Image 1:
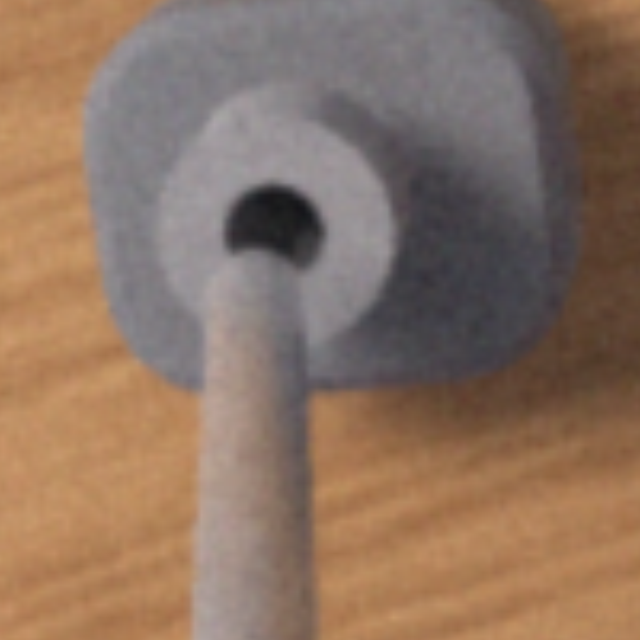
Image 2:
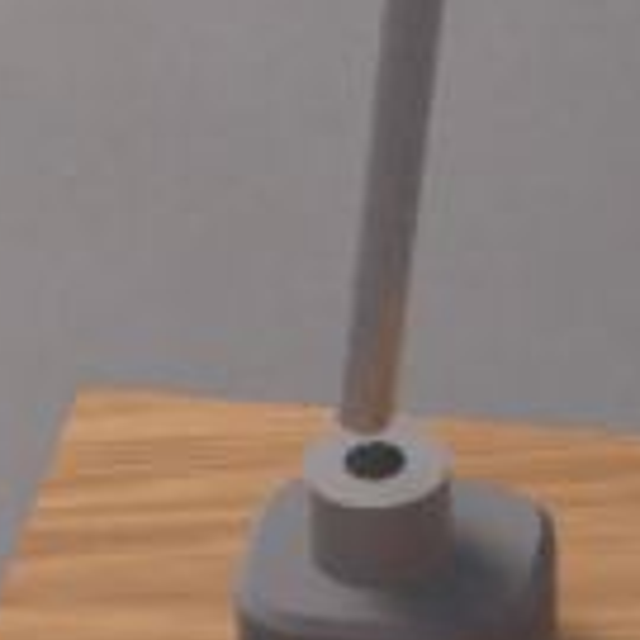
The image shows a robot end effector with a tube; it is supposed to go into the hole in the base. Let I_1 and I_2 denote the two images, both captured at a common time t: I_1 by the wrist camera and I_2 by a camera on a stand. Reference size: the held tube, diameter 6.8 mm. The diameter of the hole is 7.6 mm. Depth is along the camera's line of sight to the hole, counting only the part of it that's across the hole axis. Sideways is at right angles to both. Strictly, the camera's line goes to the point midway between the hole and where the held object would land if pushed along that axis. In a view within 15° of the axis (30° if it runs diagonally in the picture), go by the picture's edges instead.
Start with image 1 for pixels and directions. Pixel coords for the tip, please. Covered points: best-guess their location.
(255, 296)
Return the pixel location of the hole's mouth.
(274, 233)
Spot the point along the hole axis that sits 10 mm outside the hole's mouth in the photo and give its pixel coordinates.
(254, 267)
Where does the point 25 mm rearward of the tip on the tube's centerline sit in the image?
(255, 413)
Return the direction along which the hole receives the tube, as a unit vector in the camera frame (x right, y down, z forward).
[0.15, -0.21, 0.97]
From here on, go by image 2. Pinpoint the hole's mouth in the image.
(375, 461)
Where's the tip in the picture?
(365, 415)
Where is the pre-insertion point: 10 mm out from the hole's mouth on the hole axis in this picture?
(372, 393)
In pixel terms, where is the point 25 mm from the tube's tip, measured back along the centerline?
(384, 249)
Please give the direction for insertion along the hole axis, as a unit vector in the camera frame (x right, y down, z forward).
[0.04, 0.71, 0.70]
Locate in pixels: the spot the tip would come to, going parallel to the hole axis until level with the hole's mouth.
(367, 473)
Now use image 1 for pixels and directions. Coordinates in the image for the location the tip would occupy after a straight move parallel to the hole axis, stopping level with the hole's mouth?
(272, 266)
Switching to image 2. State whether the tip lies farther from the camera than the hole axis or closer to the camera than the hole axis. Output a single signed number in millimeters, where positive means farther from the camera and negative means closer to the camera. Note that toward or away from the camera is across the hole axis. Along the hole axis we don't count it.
-2.3
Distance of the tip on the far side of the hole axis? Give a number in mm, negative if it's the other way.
-2.3
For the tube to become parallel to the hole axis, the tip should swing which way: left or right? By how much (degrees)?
7 deg right
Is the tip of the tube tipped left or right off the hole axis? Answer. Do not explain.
left
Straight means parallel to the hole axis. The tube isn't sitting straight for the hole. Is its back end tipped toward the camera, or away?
Toward
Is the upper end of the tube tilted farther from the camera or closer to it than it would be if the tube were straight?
closer
